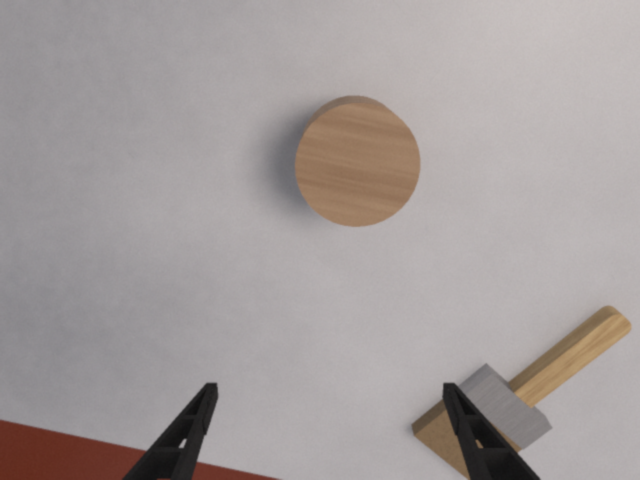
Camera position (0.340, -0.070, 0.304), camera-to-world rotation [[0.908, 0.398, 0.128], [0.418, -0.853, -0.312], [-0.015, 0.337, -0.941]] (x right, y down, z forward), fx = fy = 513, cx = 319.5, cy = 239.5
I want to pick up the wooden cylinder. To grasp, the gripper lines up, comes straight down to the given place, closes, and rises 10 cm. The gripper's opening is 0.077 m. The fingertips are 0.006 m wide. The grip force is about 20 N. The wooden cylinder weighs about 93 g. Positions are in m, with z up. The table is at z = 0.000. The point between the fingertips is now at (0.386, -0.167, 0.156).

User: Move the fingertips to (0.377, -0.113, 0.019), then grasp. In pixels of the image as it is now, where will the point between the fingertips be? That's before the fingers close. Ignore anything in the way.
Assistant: (355, 159)

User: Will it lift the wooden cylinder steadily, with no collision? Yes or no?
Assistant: Yes

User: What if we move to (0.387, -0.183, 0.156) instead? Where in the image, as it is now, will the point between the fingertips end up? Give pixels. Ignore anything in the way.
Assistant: (312, 423)

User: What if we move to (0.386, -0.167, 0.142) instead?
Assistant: (328, 366)

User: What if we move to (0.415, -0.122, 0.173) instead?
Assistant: (485, 342)

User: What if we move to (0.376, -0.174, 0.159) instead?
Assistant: (296, 399)

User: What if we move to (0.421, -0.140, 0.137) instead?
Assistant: (446, 336)

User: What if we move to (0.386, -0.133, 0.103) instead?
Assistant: (363, 251)

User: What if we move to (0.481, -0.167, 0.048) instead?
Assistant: (481, 333)
